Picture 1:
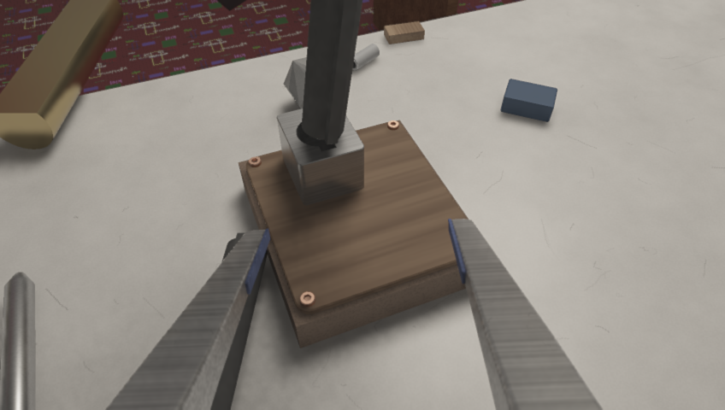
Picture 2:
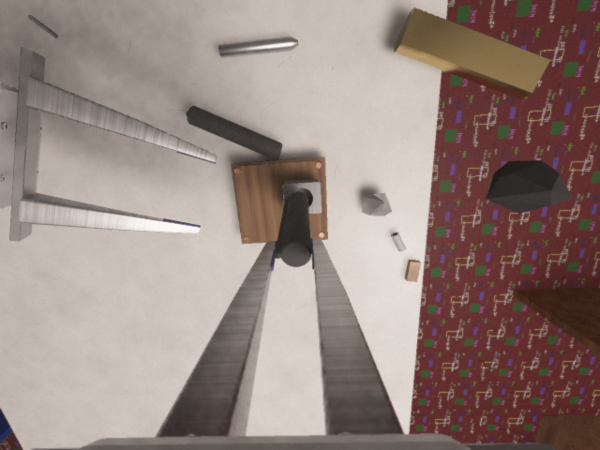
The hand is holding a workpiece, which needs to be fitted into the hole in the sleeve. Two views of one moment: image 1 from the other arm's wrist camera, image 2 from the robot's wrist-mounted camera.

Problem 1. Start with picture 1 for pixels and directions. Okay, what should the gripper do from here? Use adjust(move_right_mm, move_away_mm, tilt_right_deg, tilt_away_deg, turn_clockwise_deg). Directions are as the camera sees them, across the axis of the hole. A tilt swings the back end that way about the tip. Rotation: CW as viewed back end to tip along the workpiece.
adjust(-1.8, 3.6, -8, -3, 0)
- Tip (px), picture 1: [322, 128]
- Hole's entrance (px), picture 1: [319, 130]
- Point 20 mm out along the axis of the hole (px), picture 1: [316, 97]
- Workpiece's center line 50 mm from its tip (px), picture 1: [333, 31]
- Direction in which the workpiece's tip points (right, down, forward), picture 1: [-0.14, 0.70, 0.70]
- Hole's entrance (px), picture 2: [302, 198]
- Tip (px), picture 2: [298, 200]
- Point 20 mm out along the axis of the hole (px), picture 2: [301, 202]
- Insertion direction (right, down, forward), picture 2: [0.04, -0.30, 0.95]
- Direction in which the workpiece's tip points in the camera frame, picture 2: [0.02, -0.44, 0.90]
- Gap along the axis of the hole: 4.4 mm
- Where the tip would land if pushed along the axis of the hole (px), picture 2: [298, 199]
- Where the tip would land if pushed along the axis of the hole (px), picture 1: [323, 135]
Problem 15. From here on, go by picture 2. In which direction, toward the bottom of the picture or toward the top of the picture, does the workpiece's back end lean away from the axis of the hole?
Down
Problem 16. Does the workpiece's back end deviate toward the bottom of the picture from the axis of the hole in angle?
Yes
